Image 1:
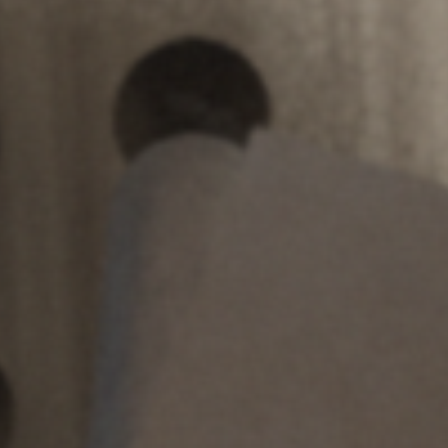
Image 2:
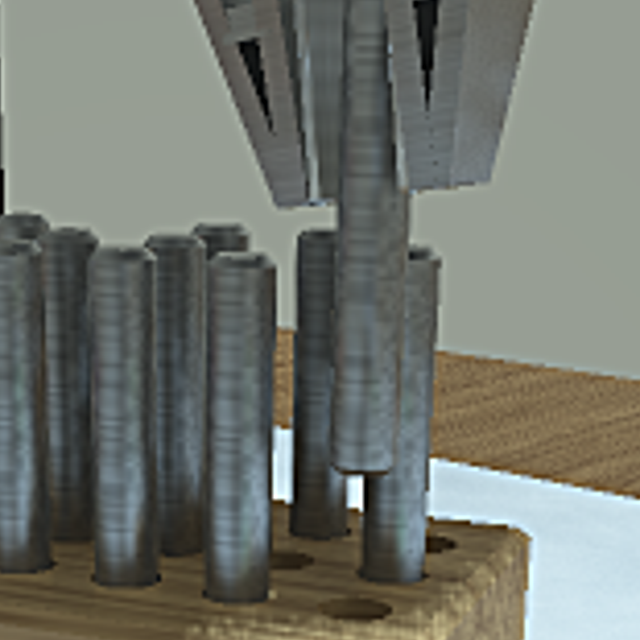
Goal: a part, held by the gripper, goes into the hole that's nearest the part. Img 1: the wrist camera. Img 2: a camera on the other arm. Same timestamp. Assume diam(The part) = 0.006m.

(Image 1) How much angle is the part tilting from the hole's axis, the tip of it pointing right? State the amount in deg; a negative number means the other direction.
0
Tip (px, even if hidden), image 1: (191, 211)
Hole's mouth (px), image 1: (192, 117)
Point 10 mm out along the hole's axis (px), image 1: (193, 193)
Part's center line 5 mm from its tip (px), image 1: (192, 258)
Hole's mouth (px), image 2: (355, 609)
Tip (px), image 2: (362, 471)
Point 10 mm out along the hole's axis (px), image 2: (359, 500)
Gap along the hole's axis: 13 mm
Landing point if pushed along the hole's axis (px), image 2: (357, 609)
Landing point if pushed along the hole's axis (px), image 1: (189, 113)
